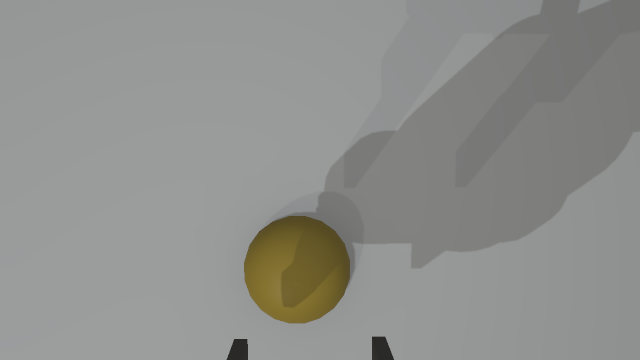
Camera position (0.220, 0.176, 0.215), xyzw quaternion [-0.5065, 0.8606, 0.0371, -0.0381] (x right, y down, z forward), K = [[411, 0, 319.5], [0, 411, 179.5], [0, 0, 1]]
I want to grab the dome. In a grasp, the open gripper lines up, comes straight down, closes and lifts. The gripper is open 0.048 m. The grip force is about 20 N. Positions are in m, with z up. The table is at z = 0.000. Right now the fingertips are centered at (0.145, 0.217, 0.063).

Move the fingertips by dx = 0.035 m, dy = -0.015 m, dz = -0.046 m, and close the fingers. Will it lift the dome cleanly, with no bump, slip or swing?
No

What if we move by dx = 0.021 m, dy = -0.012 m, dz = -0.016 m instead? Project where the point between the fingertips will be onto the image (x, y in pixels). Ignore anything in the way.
(310, 284)

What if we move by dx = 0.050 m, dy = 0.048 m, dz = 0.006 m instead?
(129, 316)

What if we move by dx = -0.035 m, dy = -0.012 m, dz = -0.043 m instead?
(365, 358)

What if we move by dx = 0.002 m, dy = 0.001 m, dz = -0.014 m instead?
(305, 337)

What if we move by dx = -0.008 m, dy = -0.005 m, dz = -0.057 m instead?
(325, 309)

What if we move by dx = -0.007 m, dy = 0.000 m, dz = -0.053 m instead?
(316, 314)

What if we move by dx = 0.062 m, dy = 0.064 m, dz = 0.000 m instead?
(80, 303)

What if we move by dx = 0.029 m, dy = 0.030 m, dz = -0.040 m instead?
(226, 293)
